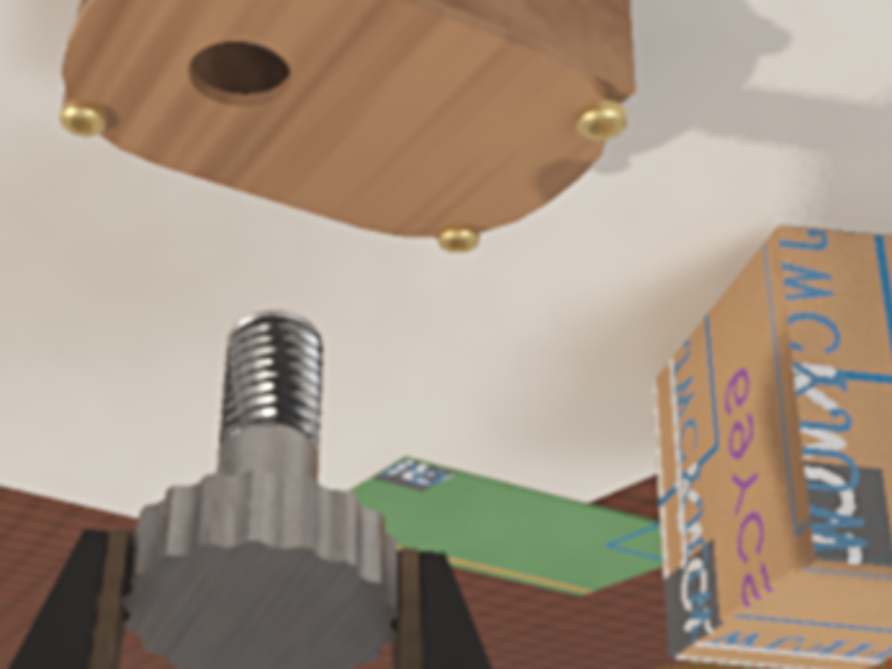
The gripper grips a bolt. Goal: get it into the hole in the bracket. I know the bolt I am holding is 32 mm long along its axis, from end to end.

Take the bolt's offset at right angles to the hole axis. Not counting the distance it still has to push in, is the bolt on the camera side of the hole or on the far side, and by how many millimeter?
On the far side, 5 mm.

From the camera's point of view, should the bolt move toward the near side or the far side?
Toward the near side.

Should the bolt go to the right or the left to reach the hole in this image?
The left

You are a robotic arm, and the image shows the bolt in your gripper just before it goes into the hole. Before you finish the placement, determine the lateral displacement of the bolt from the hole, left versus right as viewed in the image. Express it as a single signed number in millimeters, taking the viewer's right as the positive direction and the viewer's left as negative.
+6 mm

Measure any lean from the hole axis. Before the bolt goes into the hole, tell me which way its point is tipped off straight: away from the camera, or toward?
Away
